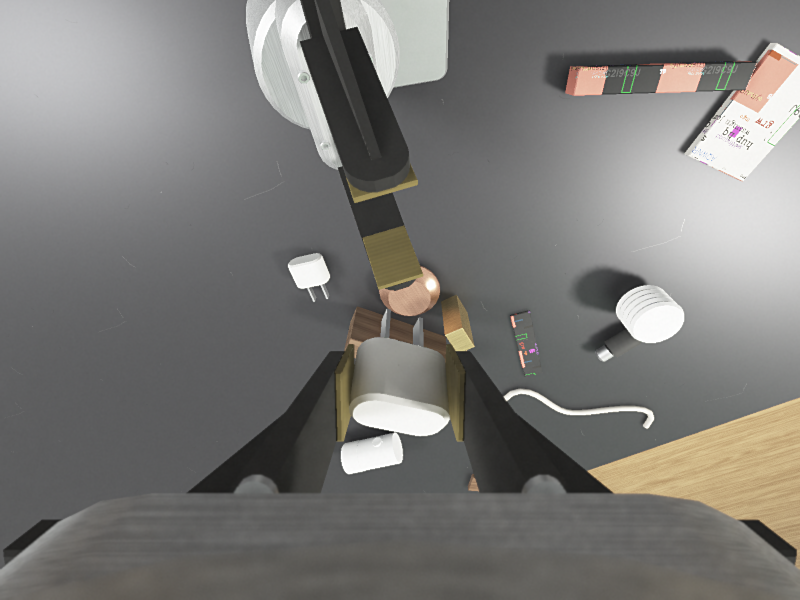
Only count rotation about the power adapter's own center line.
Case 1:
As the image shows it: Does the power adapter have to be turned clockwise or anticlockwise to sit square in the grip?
anticlockwise
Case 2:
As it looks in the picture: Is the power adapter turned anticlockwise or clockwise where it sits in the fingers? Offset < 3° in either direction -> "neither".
clockwise
